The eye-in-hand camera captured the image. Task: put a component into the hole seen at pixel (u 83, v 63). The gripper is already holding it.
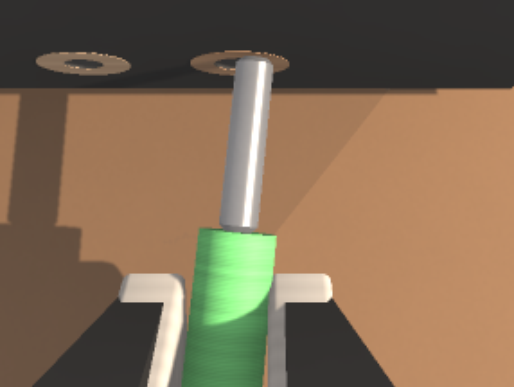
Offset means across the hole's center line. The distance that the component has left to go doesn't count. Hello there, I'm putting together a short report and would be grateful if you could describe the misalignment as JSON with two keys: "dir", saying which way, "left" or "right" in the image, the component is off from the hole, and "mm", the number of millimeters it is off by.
{"dir": "right", "mm": 18.6}
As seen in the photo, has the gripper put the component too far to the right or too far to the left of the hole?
It has put it too far to the right.
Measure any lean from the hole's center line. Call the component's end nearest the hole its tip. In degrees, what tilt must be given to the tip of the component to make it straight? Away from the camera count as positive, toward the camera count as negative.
+5°
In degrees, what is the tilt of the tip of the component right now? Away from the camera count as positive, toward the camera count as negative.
-5°
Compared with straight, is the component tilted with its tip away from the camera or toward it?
It's tilted with its tip toward the camera.
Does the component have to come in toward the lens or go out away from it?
out
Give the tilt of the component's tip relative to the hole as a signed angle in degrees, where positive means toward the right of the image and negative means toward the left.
+5°
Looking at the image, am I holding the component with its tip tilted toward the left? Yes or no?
No
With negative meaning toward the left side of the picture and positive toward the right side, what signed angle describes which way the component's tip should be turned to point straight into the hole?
-5°
